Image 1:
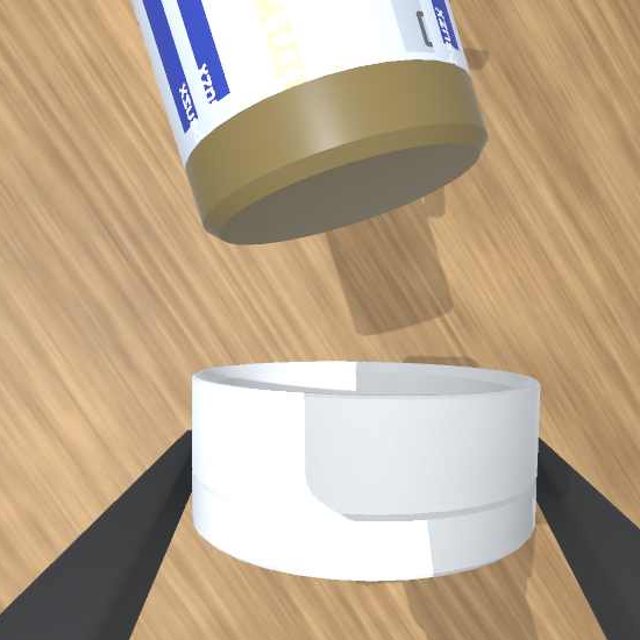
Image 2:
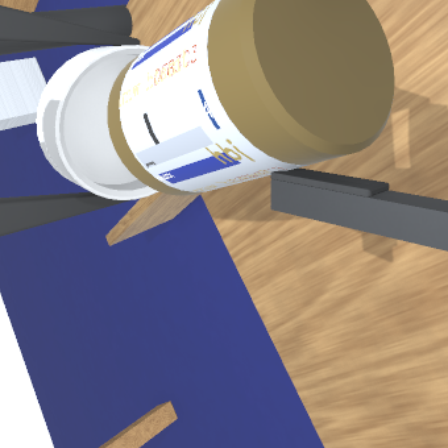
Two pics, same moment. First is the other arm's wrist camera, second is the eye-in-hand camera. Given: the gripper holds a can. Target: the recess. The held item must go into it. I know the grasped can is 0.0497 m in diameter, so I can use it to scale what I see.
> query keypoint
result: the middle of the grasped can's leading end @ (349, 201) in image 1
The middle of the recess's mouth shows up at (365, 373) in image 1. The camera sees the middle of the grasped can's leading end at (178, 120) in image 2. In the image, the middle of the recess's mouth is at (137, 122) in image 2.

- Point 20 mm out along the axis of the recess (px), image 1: (368, 257)
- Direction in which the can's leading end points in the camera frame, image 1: [0.30, 0.95, 0.04]
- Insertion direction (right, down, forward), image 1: [-0.02, 1.00, 0.06]
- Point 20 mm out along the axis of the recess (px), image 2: (161, 127)
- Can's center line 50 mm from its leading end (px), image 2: (270, 77)
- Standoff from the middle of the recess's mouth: 30 mm
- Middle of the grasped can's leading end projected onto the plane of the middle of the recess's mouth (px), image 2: (140, 113)
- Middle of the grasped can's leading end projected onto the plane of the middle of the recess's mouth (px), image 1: (346, 372)
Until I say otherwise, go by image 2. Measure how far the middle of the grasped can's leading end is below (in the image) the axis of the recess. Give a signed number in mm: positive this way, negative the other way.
-4
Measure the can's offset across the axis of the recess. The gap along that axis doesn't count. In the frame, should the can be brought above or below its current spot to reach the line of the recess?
Below
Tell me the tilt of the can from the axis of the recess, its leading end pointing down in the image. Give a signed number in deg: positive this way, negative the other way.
18
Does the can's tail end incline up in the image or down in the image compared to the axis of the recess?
Up
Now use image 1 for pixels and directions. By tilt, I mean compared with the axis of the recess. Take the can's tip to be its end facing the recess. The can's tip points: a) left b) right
b
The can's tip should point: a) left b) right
a
